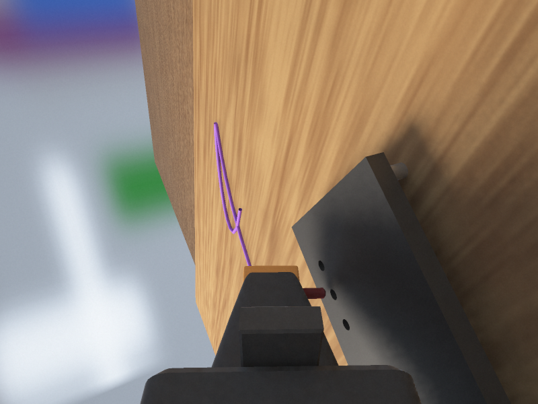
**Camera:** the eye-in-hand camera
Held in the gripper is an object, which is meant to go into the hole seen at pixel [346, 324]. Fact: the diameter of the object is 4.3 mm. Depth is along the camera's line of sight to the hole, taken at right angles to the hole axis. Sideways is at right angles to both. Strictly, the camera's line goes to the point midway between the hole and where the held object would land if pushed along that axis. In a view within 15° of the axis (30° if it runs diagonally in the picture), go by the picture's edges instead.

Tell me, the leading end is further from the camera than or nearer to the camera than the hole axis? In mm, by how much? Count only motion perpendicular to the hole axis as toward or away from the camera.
further, 2 mm
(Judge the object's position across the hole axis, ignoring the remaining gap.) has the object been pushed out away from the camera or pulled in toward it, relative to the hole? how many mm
pushed out away from the camera, 2 mm
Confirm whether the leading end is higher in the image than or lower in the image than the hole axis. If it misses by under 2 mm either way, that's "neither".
higher
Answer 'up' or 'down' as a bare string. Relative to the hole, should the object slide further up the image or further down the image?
down
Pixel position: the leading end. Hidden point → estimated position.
(324, 293)
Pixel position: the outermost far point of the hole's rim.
(343, 325)
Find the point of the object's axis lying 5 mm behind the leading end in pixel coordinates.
(312, 293)
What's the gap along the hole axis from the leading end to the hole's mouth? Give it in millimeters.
2 mm
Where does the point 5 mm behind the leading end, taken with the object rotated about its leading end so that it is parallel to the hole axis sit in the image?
(314, 297)
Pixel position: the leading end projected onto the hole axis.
(342, 326)
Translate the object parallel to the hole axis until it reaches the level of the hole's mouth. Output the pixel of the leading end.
(328, 291)
